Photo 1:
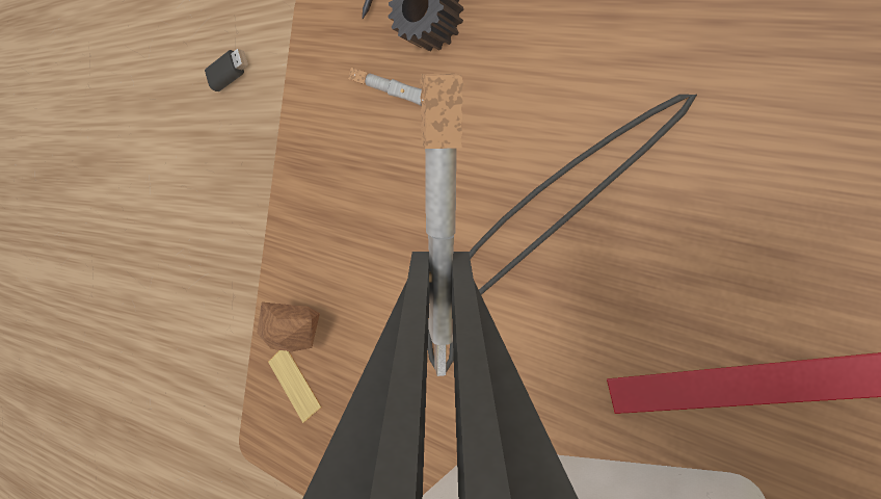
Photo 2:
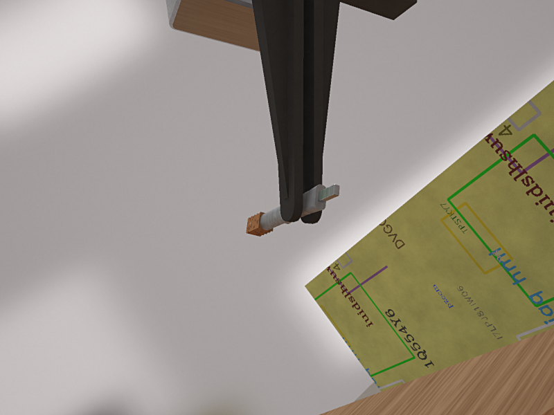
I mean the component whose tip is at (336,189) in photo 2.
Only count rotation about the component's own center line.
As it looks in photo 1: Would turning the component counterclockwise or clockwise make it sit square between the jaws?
Clockwise
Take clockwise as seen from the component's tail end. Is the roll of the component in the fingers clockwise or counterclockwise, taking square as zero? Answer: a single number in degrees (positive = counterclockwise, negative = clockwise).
9.3
